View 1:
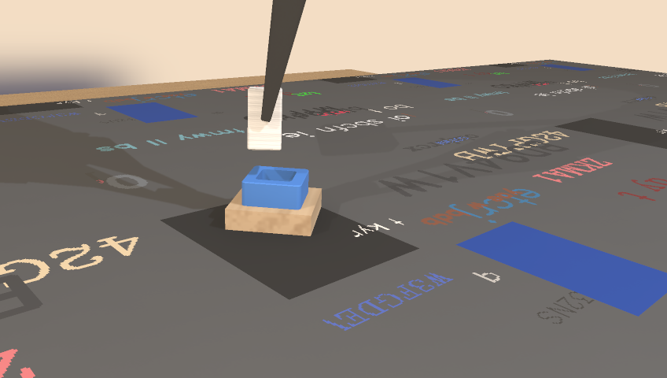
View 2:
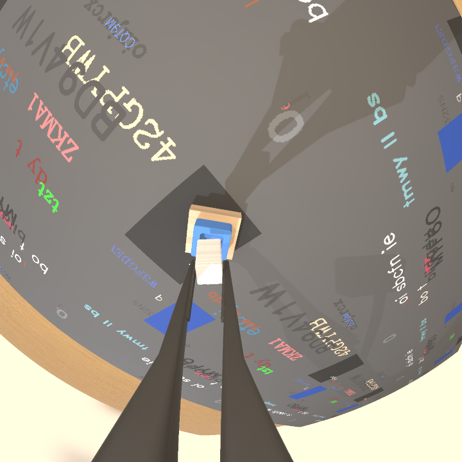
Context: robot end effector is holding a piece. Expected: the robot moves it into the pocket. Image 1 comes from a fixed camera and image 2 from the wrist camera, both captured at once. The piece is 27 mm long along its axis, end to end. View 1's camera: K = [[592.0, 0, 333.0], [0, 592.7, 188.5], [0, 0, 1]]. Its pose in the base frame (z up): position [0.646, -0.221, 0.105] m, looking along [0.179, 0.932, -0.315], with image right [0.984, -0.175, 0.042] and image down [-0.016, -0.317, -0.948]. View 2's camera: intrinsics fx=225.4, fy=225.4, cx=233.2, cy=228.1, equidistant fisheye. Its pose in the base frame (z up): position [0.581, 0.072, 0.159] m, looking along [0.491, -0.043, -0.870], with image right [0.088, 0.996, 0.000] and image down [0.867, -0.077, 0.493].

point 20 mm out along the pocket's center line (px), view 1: (277, 133)
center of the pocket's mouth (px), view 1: (276, 175)
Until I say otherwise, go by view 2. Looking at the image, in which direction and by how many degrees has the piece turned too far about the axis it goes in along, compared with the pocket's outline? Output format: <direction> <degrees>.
counterclockwise 11
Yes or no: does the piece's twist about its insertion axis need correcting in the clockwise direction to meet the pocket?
Yes
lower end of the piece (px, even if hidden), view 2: (209, 248)
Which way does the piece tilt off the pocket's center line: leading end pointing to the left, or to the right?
left
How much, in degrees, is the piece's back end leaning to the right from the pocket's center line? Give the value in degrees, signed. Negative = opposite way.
5
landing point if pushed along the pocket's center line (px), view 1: (264, 174)
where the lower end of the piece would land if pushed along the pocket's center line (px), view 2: (211, 237)
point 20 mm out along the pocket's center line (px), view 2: (207, 261)
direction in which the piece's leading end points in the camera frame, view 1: [-0.04, 0.97, 0.24]
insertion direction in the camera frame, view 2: [0.00, -0.49, 0.87]
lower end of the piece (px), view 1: (264, 147)
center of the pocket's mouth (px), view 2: (210, 244)
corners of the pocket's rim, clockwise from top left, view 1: (262, 168), (297, 171), (291, 181), (254, 179)
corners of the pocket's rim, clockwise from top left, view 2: (200, 232), (223, 236), (220, 255), (197, 251)
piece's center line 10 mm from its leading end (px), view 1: (264, 126)
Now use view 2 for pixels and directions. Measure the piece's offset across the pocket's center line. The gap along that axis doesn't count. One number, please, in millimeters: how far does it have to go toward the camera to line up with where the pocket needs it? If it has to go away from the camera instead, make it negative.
-5.7 mm
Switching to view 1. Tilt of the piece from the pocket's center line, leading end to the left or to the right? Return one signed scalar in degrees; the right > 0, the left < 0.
0
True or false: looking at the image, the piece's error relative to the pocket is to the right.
False
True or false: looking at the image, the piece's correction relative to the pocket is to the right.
True
